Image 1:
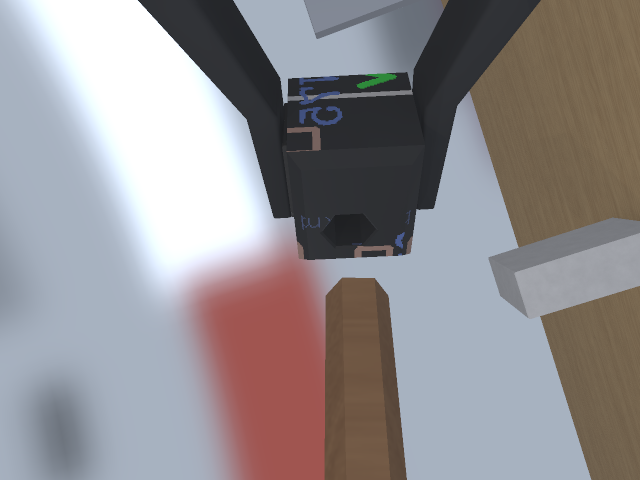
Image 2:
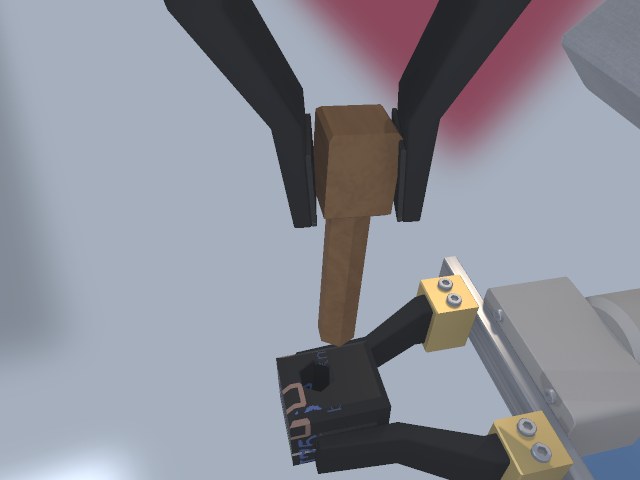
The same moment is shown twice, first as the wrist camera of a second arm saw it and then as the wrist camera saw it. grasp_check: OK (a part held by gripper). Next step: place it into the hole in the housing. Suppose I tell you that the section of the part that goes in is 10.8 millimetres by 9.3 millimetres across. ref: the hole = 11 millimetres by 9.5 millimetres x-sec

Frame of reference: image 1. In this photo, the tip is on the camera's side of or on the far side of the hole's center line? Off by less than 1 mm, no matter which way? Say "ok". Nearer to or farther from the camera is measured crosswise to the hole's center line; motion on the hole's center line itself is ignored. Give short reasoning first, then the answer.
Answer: Image 1: tip at [357, 295], hole at [349, 231]
Image 2: tip at [335, 331], hole at [316, 375]
Let g be the gap along the axis, d the offset away from image 1's camera, and s the offset to the right in image 1
s ≈ 0.4 mm
In image 1 it looks 11.0 mm out along the axis: 0.75 g + 0.66 d = 11.0
In image 2 it looks 5.7 mm across the axis (right is positive): -0.97 d + 0.25 s = 5.7
Solving: g = 19.7 mm, d = -5.8 mm
=> Camera's side

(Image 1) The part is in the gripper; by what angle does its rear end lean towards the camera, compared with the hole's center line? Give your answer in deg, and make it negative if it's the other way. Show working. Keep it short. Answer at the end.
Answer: If it were straight, the part would be seen about 55° from end-on
It's seen about 51° from end-on
Its rear end leans 55 - 51 = 4° towards the camera, so its tip points away from the camera
=> 4

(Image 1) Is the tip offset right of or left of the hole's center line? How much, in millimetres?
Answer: Right, 0.4 mm

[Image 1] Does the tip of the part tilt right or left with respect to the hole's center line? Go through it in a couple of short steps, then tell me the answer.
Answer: Tip at [357, 295]
30 mm back along its center line: [365, 473]
If it were straight, that would be at [373, 479]
The difference has a component of 7.3 px left
At about 7.54 px/mm, that's 7.3 / 7.54 = 1.0 mm
Its rear end leans asin(1.0 / 30) = 2° that way, so its tip points right
=> Right

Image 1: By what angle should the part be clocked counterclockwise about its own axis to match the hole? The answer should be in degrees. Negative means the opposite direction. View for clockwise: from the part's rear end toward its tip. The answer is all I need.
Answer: 2

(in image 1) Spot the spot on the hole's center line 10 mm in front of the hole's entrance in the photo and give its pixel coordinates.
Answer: [352, 270]

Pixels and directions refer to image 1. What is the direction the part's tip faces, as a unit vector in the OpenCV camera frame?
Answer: [0.01, -0.71, 0.71]

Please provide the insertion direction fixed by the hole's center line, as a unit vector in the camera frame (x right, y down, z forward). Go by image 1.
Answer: [-0.03, -0.76, 0.66]

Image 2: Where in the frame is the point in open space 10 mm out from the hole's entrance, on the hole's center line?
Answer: [316, 356]

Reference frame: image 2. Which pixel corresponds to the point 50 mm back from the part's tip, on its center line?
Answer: [351, 182]

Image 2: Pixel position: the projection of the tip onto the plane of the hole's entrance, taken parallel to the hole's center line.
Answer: [335, 372]

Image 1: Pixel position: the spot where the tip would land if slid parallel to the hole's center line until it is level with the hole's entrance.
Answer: [349, 212]
